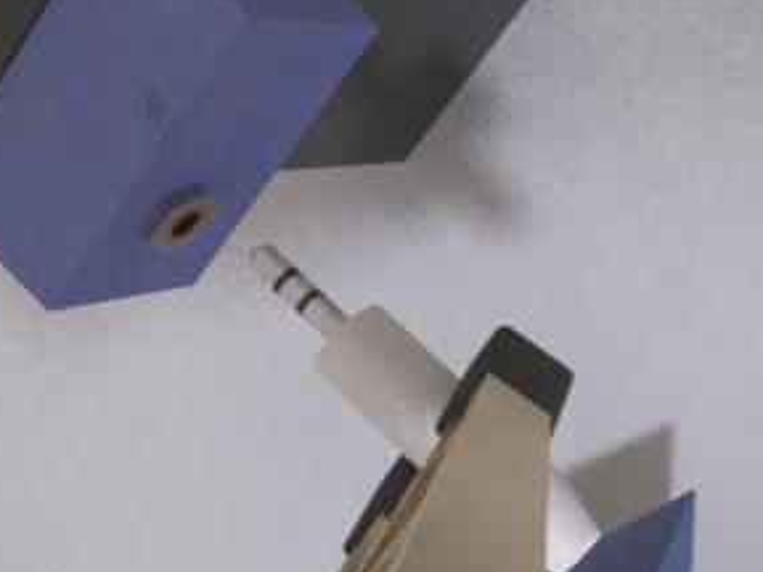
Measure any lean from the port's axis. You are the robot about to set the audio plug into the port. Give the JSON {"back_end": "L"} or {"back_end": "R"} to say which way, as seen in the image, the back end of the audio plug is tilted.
{"back_end": "R"}

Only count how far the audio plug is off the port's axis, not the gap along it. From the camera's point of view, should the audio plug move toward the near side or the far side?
Toward the far side.

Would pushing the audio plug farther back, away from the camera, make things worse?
No

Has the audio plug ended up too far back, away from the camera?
No

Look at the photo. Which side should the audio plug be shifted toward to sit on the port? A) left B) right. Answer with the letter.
A
